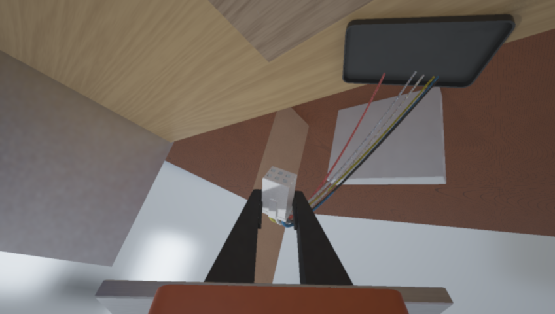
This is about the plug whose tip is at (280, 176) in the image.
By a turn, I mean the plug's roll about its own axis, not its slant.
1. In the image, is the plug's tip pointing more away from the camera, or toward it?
toward
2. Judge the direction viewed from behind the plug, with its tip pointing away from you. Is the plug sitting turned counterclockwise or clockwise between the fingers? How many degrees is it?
counterclockwise, 26 deg
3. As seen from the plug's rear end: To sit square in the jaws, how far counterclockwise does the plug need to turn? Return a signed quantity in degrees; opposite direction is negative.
-26
